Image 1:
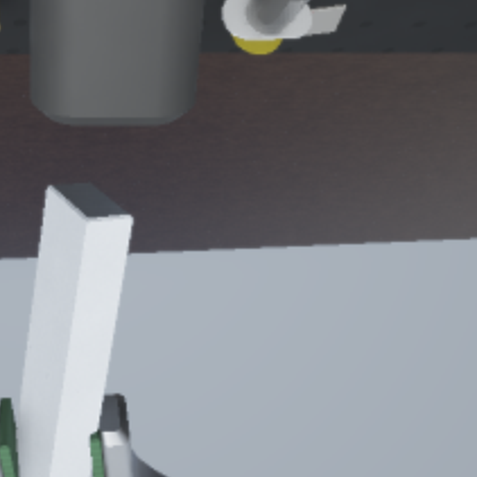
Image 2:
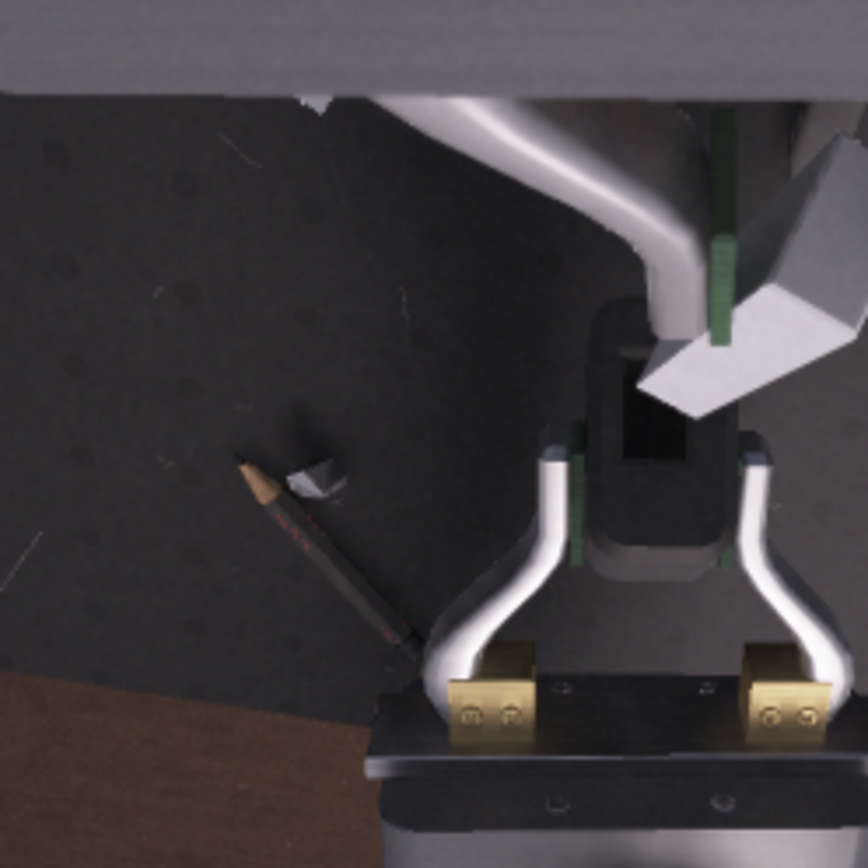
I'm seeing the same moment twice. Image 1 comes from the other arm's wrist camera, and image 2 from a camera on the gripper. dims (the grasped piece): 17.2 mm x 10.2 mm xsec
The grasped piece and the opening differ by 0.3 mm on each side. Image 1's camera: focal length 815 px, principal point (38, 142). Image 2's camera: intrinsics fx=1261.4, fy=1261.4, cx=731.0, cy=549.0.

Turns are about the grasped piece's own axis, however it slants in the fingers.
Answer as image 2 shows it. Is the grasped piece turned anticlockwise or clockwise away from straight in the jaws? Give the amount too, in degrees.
Clockwise, 26.6°
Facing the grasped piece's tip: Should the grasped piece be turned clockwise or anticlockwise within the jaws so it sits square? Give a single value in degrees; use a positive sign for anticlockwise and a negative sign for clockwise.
-26.6
